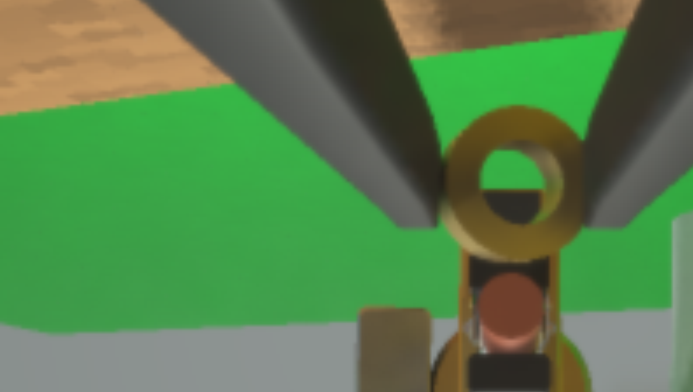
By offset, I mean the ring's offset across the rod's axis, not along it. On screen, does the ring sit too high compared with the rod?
Yes
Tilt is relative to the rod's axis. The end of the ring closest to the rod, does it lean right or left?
It leans left.
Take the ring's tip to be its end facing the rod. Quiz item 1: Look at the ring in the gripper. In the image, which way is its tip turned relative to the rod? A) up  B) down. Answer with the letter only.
A
